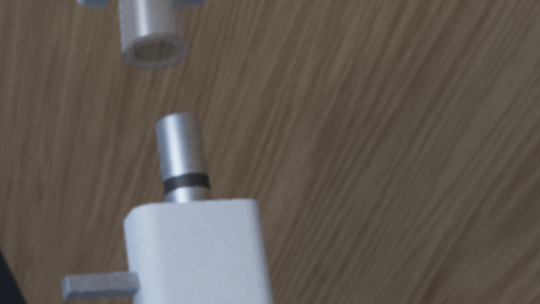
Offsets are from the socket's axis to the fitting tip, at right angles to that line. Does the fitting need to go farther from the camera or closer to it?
Farther from the camera, by 2 mm.
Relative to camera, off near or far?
Near
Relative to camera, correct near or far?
Far
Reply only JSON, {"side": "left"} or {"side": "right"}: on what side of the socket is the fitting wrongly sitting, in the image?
{"side": "right"}
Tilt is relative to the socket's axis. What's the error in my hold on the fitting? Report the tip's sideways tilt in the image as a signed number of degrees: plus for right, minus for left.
-3°
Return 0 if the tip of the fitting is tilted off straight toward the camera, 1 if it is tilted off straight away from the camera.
0
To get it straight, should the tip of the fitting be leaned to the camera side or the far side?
Lean it 5° to the far side.
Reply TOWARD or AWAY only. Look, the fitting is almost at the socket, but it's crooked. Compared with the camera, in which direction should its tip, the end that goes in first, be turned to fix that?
AWAY
